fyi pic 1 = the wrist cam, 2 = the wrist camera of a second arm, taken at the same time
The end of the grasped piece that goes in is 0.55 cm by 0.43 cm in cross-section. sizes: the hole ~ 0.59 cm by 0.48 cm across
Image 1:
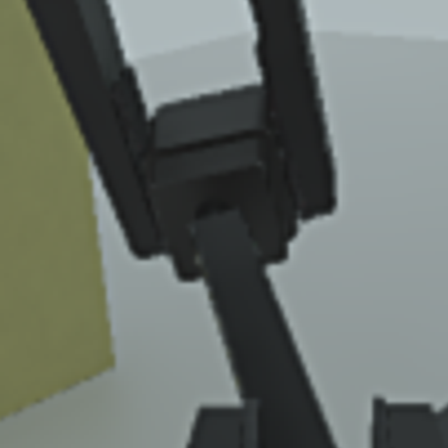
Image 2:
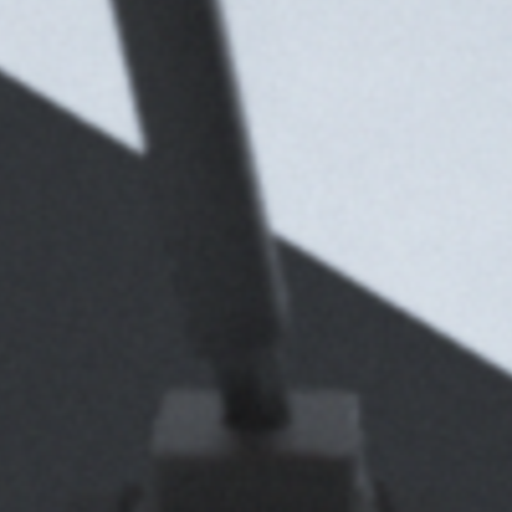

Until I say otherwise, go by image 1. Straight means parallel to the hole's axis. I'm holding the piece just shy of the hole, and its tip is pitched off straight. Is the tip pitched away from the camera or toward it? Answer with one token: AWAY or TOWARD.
AWAY
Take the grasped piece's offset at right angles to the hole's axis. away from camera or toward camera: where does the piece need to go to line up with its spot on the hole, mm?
away from camera, 1.9 mm
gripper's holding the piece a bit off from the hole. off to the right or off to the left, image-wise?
to the left
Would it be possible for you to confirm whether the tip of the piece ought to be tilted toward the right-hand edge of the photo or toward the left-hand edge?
It ought to be tilted toward the right-hand edge.
